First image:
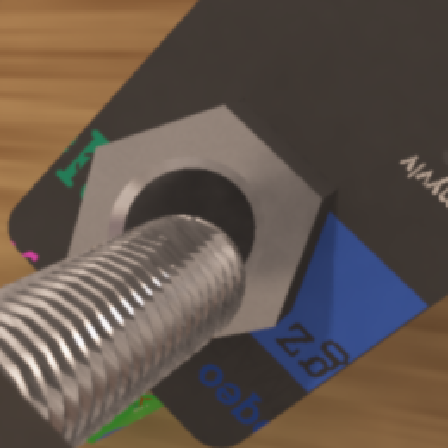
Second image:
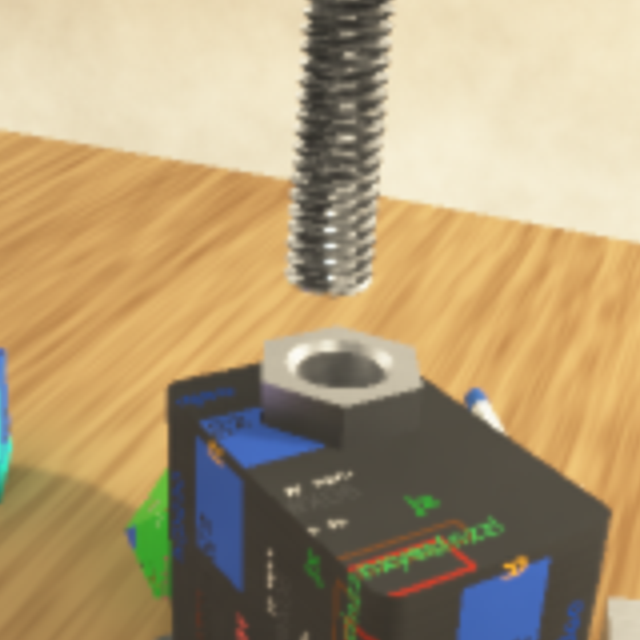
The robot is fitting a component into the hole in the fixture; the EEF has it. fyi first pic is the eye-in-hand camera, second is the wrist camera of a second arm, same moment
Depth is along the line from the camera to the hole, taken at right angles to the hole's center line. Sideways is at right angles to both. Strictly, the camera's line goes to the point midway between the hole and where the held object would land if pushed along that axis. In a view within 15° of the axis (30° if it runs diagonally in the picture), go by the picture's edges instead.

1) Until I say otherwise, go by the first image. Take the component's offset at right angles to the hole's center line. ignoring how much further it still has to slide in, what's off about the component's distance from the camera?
it's too close
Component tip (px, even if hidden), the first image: (176,280)
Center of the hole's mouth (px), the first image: (182,234)
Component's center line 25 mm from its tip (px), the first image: (114,318)
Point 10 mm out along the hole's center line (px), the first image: (162,245)
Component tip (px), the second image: (328,280)
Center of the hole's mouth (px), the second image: (340,363)
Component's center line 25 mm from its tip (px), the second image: (335,173)
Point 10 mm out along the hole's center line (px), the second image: (343,324)
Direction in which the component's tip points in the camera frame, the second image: [-0.12, 0.92, 0.37]
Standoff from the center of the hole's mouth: 23.0 mm
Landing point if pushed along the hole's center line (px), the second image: (322,373)
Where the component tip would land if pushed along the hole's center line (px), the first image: (222,252)
